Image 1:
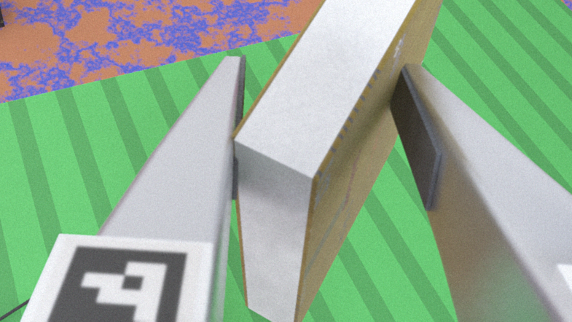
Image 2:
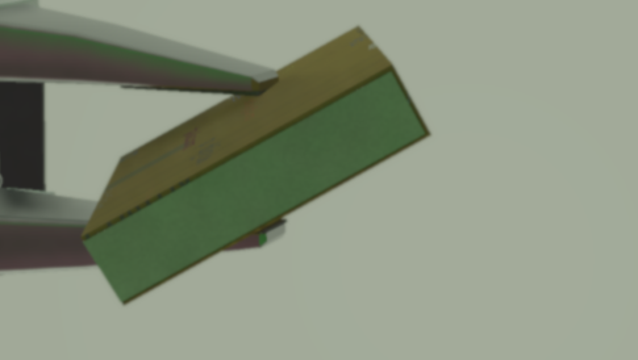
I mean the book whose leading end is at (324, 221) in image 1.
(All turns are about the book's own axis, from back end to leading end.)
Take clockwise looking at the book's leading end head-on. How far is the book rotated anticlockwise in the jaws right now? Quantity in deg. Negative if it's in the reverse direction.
27
